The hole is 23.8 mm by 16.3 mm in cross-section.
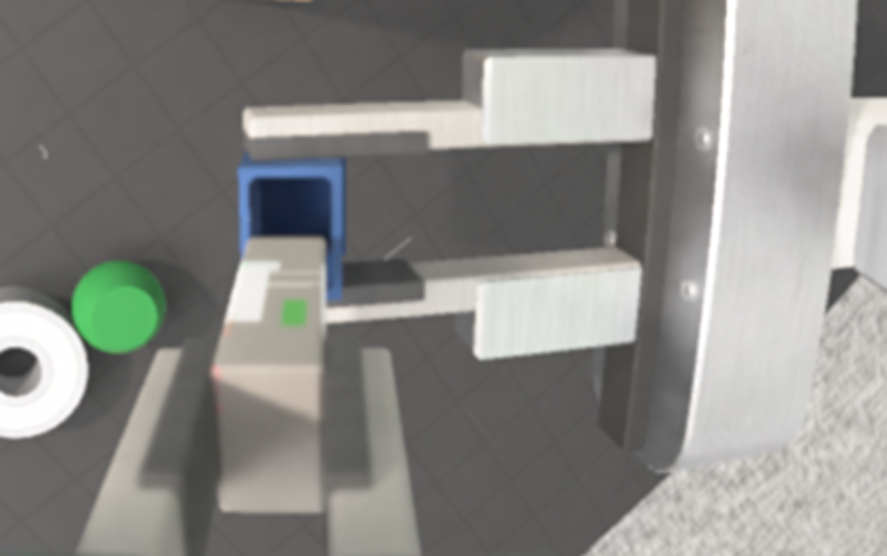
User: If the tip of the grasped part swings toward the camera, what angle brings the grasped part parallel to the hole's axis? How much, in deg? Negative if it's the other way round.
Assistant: 0.0

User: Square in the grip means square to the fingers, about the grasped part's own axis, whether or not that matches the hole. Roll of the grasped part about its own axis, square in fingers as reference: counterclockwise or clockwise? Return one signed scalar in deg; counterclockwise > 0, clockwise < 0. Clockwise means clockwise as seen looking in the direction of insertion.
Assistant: -0.4

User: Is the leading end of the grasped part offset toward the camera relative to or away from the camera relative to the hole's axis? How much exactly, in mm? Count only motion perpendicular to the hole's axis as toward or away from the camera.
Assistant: 5.3 mm away

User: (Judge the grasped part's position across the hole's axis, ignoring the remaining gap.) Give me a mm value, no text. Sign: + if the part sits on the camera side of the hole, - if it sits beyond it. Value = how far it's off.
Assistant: -5.3

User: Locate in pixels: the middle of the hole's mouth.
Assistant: (290, 235)

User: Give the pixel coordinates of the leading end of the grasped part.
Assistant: (287, 293)

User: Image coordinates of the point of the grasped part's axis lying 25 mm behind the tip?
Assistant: (280, 349)

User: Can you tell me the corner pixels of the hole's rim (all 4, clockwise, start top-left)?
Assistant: (247, 176), (332, 175), (333, 292), (250, 293)

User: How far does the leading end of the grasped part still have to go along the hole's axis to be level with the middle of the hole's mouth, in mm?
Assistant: 18.4 mm

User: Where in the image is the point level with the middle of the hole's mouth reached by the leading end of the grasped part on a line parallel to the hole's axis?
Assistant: (290, 261)
